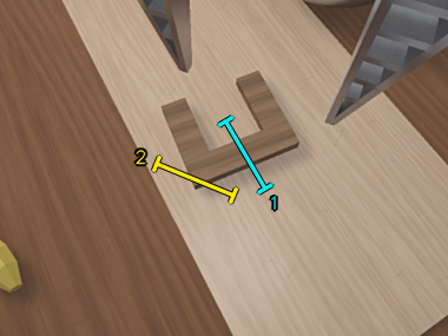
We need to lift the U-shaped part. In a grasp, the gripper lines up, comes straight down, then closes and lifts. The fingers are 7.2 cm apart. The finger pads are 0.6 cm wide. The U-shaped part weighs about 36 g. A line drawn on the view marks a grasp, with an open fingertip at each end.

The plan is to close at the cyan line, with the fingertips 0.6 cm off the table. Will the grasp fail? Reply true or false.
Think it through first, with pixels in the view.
Open fingertips: [225, 121] and [265, 188]
Way in: clear.
The fingers overlap it by 0.6 cm from their tips.
Width at the pads: 2.3 cm
Once gripped, the pads press on it head-on.
Weight: about 36 g
Center of mass: [231, 132], 2.3 cm horizontally from the middle of where it's gripped
The pads can hold that.
Answer: false
